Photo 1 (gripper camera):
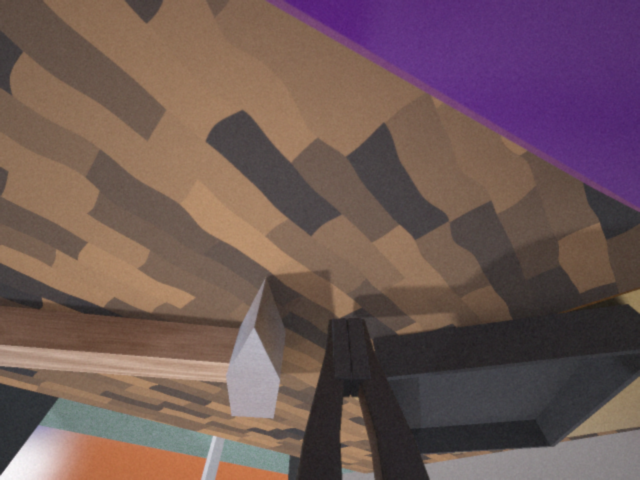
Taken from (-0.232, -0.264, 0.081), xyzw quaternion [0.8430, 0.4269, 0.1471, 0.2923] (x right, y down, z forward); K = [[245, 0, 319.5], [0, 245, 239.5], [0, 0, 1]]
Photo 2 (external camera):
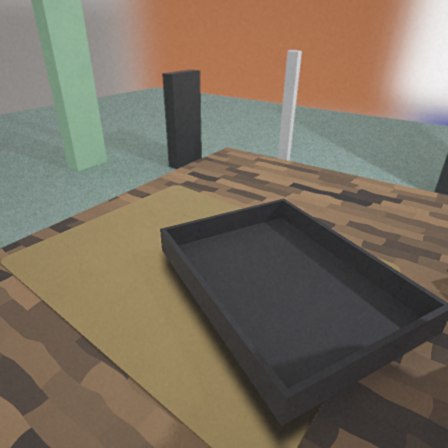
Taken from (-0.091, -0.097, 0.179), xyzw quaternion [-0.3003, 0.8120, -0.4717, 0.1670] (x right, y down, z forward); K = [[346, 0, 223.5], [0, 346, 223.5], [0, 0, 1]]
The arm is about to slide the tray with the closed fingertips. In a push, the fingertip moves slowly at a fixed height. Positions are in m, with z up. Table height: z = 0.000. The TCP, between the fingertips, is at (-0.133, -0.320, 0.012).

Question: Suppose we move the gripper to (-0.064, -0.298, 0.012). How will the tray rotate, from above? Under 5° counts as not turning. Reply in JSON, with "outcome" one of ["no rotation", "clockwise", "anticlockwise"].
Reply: {"outcome": "no rotation"}

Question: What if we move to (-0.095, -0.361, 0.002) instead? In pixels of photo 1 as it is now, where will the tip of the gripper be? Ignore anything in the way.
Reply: (323, 362)

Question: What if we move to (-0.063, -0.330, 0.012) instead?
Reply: (389, 382)

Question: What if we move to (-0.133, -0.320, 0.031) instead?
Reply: (349, 369)
